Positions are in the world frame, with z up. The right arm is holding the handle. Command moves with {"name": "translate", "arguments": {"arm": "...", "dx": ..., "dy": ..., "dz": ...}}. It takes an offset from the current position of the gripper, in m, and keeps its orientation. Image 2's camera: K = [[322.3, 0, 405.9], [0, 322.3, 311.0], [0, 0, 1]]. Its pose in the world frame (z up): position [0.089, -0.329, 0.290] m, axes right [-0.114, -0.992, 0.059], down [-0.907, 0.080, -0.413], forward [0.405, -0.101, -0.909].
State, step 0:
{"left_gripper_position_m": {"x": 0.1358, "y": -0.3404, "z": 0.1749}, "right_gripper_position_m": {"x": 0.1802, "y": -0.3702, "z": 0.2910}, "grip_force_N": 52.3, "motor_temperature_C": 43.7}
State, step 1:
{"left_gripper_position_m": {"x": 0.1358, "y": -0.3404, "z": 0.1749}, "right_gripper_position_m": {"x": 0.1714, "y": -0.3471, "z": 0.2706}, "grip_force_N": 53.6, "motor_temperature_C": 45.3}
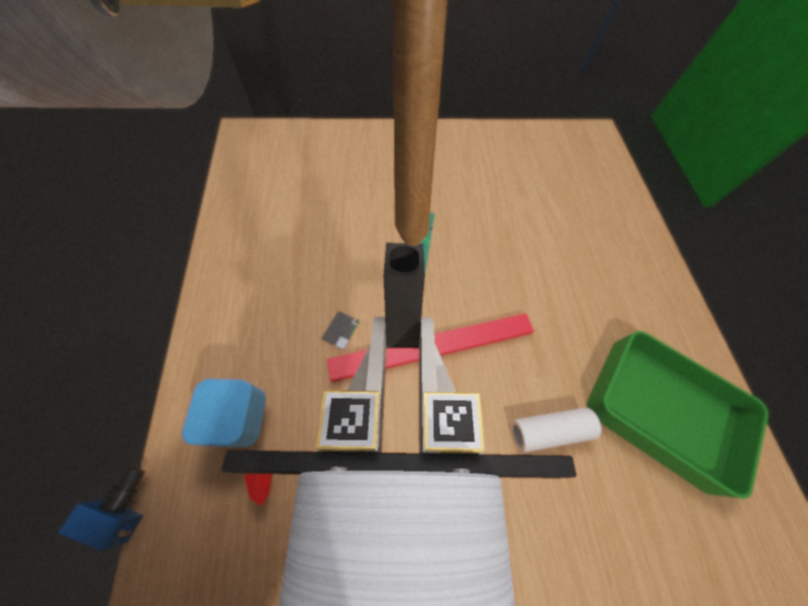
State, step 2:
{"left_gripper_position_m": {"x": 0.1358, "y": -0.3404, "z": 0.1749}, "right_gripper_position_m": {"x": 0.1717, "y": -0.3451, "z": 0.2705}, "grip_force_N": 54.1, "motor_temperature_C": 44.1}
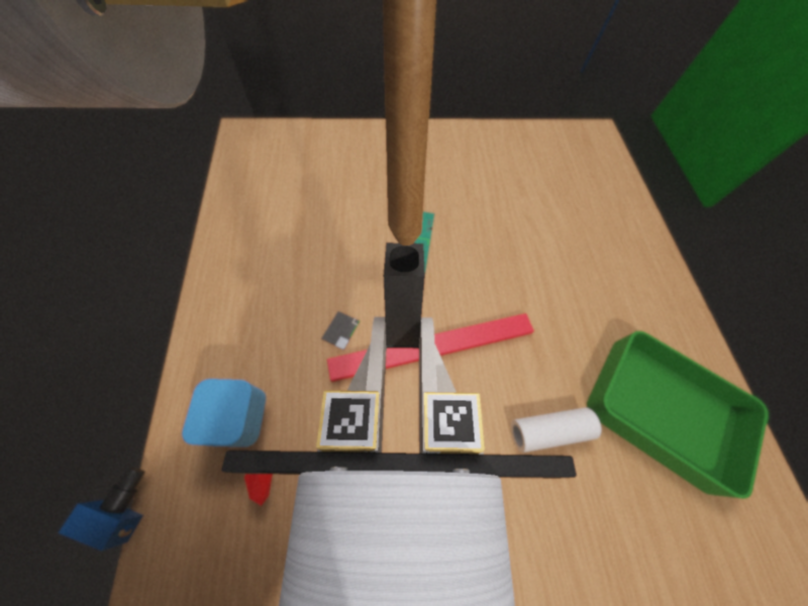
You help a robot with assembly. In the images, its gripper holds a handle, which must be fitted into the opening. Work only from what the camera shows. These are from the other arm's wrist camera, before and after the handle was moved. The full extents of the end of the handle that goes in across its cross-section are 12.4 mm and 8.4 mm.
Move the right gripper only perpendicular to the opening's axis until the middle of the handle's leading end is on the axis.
{"name": "translate", "arguments": {"arm": "right", "dx": 0.0000, "dy": -0.0002, "dz": 0.0000}}
